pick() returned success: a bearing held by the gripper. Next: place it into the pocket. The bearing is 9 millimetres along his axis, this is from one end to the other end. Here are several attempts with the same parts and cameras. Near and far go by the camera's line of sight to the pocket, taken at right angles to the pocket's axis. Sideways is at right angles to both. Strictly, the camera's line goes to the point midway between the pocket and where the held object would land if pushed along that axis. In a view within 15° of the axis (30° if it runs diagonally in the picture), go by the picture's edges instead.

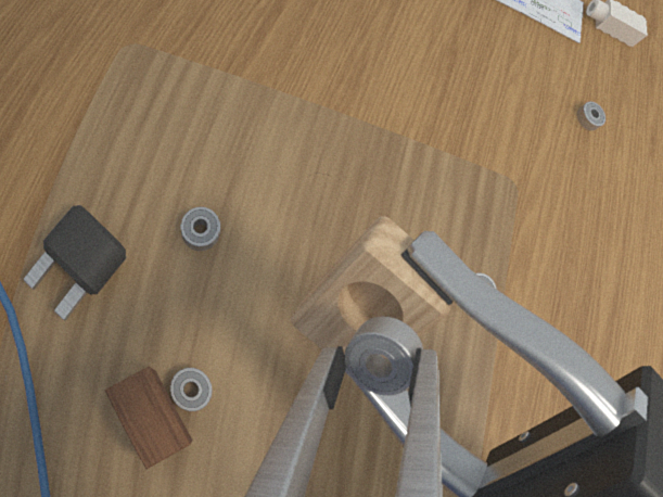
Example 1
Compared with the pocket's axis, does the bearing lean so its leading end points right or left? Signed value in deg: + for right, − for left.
4

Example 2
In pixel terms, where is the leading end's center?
(389, 348)

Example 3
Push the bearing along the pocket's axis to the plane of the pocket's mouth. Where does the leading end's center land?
(402, 318)

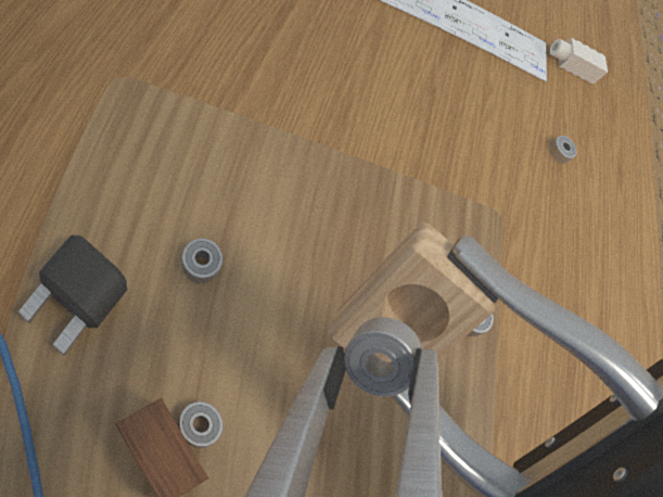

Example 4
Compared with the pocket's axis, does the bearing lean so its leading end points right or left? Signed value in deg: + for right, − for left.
4

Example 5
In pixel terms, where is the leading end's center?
(386, 349)

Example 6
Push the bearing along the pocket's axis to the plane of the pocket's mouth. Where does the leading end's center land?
(398, 314)

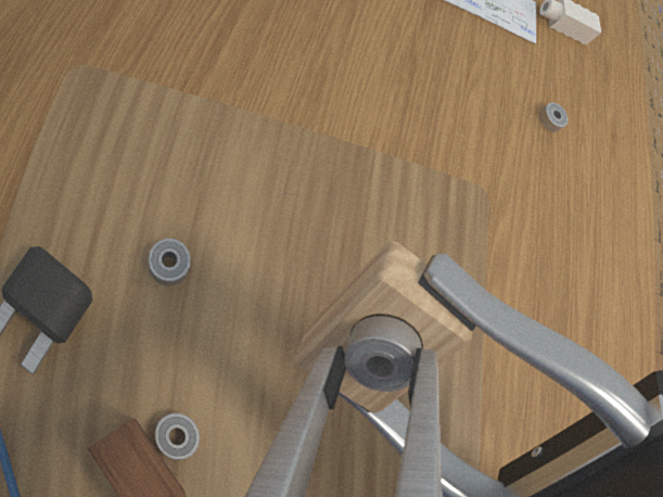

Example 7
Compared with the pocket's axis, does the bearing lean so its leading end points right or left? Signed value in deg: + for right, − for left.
0

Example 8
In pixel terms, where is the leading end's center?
(385, 344)

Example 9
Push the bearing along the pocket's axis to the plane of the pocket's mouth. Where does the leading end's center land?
(386, 343)

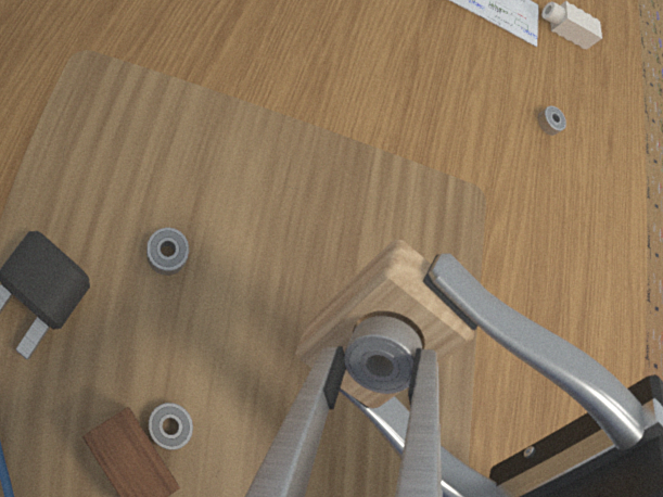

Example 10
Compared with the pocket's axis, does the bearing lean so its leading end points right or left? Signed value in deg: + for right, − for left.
3

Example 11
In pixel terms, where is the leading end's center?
(386, 346)

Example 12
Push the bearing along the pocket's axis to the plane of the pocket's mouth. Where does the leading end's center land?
(388, 340)

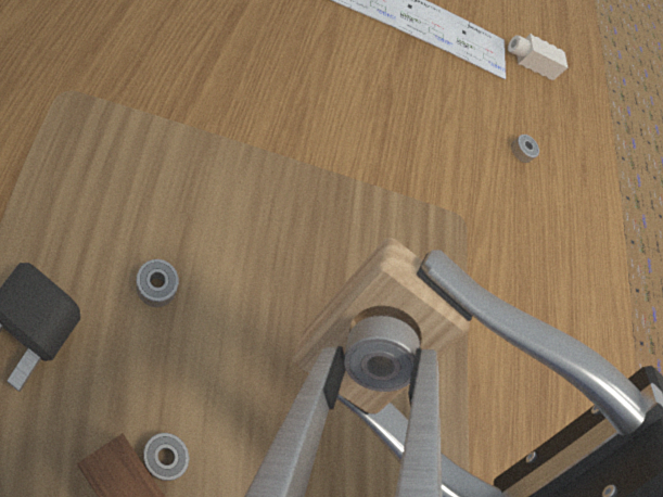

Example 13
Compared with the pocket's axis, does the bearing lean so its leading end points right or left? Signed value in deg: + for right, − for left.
-2

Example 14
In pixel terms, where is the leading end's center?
(383, 344)

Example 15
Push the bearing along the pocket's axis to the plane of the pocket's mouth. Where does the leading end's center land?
(385, 336)

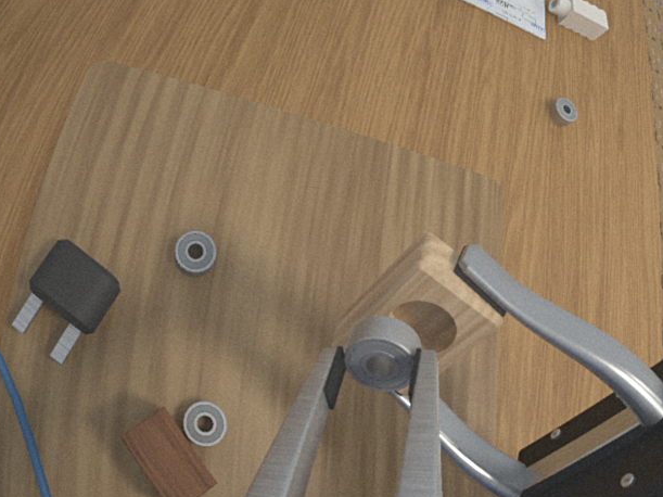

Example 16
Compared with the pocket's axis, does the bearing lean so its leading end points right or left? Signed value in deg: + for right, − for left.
0

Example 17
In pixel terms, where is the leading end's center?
(385, 344)

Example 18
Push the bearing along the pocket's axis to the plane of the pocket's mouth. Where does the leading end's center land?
(392, 319)

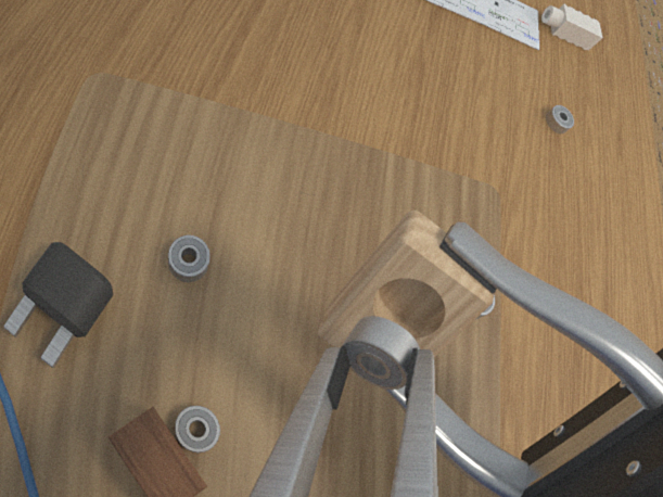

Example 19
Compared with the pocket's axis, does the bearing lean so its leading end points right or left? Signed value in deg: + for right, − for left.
14

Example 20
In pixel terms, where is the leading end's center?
(388, 342)

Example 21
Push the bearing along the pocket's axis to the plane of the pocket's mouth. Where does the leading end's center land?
(393, 322)

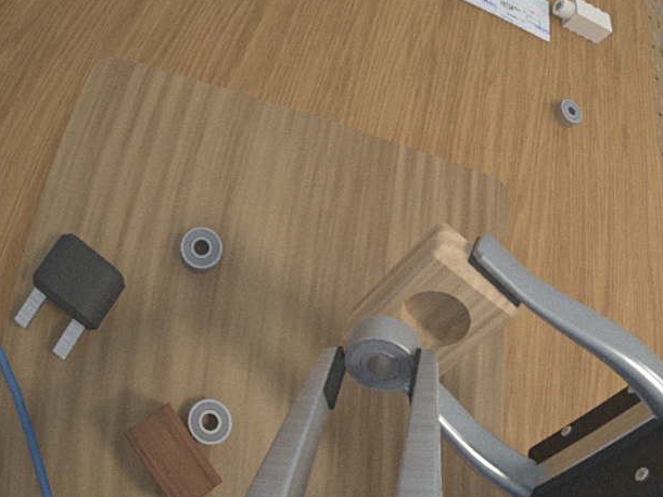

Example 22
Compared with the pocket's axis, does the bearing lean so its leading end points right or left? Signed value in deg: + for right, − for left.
0

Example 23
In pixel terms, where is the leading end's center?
(385, 344)

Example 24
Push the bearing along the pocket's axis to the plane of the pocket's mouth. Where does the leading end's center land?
(392, 319)
